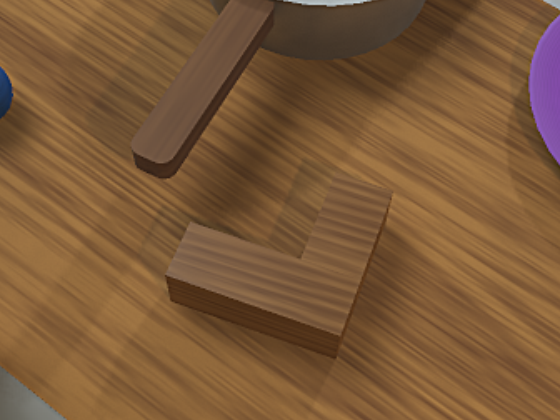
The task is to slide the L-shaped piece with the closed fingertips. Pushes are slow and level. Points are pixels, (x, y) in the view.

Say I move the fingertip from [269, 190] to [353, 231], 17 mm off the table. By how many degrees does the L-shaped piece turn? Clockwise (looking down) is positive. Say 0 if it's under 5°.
25
